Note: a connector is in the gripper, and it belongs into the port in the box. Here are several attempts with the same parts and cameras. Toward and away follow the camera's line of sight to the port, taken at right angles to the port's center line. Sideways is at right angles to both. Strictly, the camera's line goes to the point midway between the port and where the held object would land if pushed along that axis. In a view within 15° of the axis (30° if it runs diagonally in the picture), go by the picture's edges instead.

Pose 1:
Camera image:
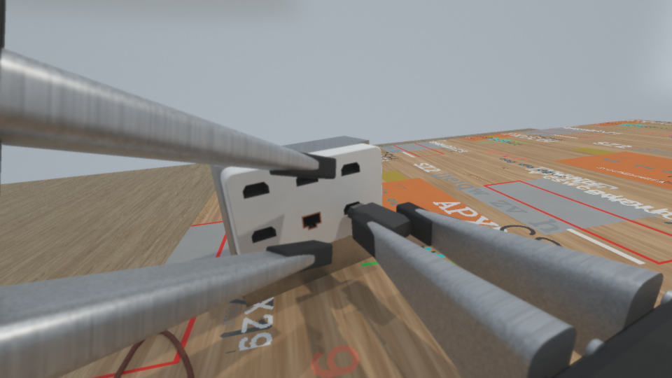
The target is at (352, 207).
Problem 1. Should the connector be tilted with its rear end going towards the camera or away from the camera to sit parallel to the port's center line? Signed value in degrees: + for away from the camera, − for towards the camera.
-5.9

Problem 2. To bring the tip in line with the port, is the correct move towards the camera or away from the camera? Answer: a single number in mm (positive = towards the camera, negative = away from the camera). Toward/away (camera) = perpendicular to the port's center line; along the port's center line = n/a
-0.1

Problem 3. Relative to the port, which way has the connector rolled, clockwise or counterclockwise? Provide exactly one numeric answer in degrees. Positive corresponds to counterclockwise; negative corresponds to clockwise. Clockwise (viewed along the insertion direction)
0.0
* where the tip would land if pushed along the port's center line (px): (352, 207)
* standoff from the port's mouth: 3.5 mm

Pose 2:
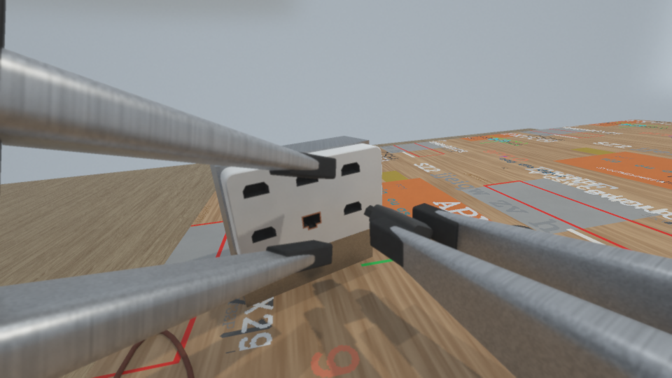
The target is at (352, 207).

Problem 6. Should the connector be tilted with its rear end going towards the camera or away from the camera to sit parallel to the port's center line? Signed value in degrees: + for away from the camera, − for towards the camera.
0.6

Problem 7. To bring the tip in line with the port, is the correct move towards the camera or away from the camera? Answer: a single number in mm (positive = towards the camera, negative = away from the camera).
1.6

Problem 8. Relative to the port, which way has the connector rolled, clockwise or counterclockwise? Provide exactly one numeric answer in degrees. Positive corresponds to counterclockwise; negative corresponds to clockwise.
-28.8
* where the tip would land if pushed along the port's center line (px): (357, 203)
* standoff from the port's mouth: 18.8 mm

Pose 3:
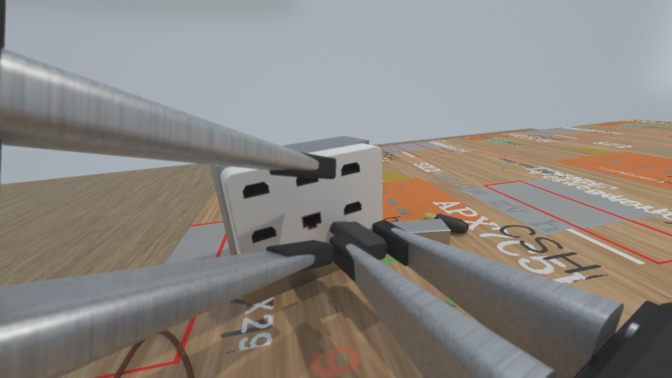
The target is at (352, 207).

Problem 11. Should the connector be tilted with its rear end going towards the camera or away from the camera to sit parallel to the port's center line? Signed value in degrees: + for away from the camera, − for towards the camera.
0.0

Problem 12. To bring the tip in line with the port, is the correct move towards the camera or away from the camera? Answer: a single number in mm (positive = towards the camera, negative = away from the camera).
-2.2

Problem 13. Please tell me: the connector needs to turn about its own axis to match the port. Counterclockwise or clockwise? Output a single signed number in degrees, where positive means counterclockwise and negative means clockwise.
14.1
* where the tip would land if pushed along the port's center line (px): (338, 225)
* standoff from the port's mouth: 0.7 mm

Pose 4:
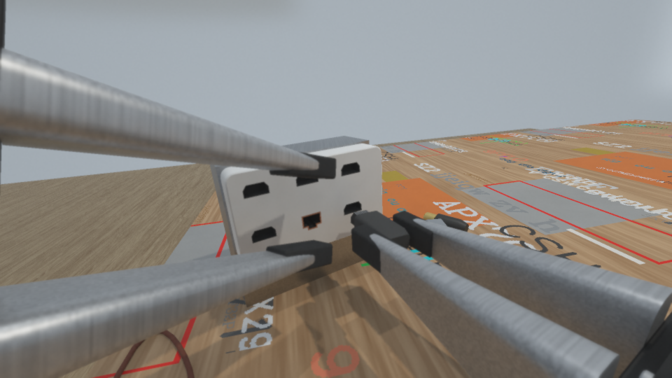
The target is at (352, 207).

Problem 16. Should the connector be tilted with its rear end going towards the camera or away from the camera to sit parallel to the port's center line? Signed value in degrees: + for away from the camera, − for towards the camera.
1.3

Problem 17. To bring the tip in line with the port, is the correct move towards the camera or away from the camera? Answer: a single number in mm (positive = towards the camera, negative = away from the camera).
2.0

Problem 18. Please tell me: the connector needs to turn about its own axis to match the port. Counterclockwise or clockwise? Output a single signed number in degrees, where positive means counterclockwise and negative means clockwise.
3.5
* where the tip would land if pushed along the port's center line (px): (353, 212)
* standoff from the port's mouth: 8.3 mm

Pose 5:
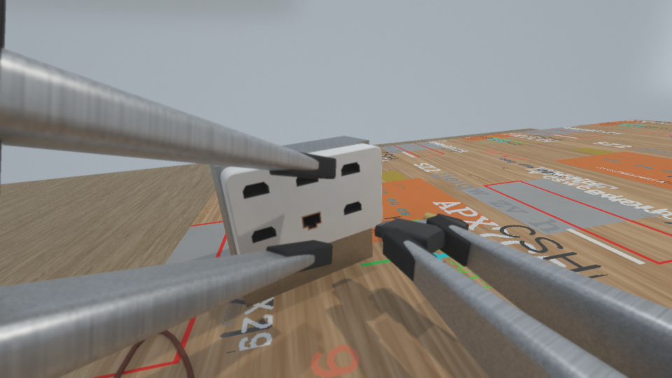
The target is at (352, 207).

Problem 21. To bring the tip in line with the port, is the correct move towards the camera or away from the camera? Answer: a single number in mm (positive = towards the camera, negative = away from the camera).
13.4

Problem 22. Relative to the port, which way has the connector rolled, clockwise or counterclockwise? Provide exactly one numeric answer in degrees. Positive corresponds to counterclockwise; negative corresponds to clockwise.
0.0
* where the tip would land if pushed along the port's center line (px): (364, 217)
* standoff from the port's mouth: 20.8 mm

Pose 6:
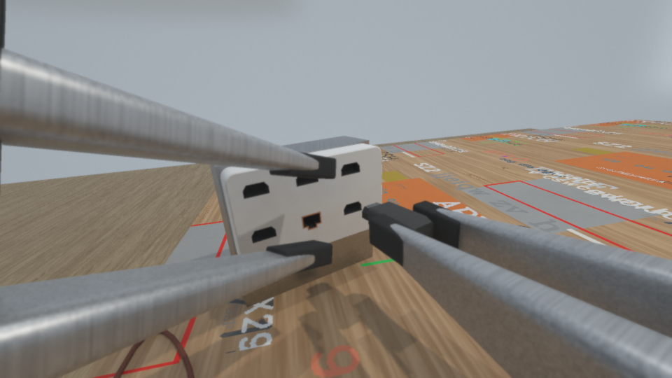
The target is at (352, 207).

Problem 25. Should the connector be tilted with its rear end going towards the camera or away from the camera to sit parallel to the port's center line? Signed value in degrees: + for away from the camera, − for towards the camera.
-2.4

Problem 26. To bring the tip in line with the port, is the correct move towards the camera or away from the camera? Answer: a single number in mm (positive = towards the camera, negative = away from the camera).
-4.3

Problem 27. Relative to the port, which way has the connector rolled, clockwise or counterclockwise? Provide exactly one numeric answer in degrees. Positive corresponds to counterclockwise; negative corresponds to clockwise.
0.0
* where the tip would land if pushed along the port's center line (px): (351, 199)
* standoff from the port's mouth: 22.0 mm

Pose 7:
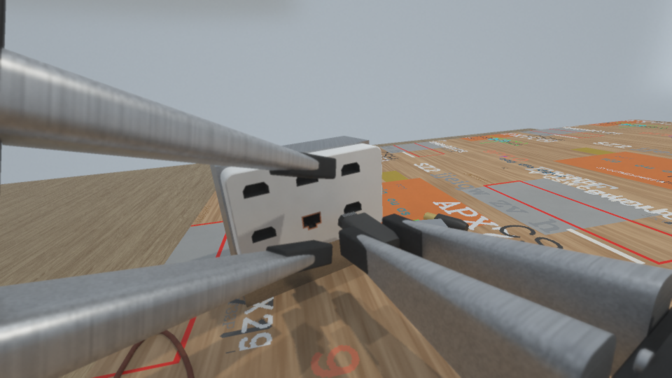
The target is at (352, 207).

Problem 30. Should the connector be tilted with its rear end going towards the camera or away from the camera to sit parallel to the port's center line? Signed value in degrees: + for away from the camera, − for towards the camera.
-2.5

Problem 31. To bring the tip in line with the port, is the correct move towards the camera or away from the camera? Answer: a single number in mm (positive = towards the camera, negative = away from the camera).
-7.5

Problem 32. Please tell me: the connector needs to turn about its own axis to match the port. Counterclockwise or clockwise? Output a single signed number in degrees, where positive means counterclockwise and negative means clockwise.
2.9
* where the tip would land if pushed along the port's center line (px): (339, 213)
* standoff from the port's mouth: 9.9 mm

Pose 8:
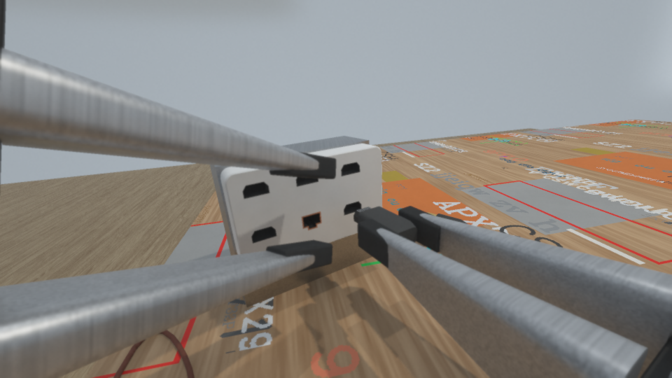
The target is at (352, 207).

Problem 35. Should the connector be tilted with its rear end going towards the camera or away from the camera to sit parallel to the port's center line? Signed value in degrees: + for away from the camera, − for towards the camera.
0.0

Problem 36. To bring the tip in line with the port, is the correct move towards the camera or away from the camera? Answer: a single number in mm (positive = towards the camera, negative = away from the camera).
0.0

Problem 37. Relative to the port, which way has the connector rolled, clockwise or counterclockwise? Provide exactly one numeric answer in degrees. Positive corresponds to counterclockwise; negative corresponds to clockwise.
0.0
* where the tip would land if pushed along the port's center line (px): (352, 207)
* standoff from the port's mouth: 11.7 mm
